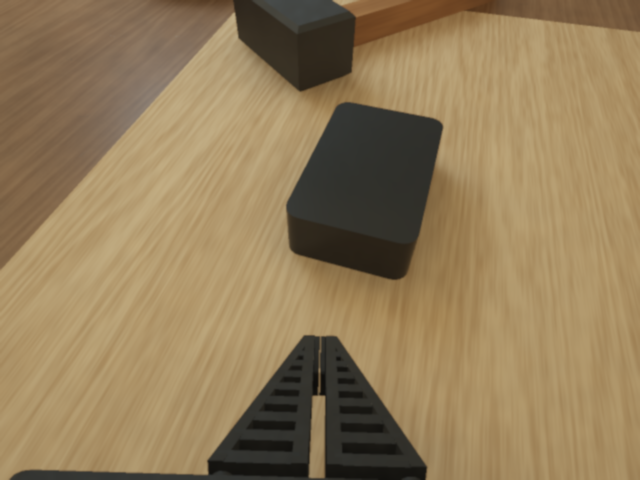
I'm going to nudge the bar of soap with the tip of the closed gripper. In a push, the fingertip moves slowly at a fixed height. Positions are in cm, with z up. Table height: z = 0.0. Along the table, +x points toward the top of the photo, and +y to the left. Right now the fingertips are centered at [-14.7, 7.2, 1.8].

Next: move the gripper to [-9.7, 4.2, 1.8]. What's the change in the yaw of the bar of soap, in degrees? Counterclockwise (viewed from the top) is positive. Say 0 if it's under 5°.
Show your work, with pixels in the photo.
The push goes from [320, 346] to [391, 237].
In the photo, it goes mostly up.
The center of mass is at [369, 182]. Projected to the push's height, it's at [370, 174].
The push's line passes right of the center of mass.
Pushing up, right of the center of mass, turns it counterclockwise.
Answer: 8
